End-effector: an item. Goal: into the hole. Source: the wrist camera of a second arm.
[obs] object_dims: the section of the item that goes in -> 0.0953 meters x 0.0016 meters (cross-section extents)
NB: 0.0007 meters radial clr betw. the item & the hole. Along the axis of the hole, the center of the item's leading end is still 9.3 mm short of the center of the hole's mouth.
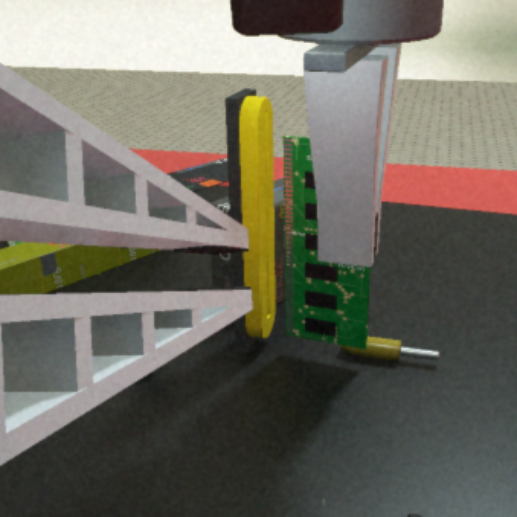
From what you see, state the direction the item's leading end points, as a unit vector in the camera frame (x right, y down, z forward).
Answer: [-0.93, -0.15, 0.33]
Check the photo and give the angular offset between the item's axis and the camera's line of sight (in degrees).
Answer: 70°
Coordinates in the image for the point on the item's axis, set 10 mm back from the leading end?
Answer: [306, 244]
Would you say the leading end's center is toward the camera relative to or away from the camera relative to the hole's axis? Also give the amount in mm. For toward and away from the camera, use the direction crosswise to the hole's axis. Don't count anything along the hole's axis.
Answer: Can't tell exactly from this view: probably between 6.0 mm toward and 4.0 mm away. I'd look again from closer, or from another side.
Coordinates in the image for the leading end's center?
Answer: [285, 241]
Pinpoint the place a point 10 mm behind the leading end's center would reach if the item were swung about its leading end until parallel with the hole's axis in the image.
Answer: [306, 244]
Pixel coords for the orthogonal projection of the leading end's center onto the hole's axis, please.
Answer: [287, 223]
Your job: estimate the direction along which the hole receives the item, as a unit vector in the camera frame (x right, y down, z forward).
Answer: [-0.96, -0.12, 0.27]
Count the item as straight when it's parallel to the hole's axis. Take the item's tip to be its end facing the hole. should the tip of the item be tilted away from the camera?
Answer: no
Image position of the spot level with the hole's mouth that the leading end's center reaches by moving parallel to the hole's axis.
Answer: [265, 239]
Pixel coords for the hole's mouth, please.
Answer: [267, 221]
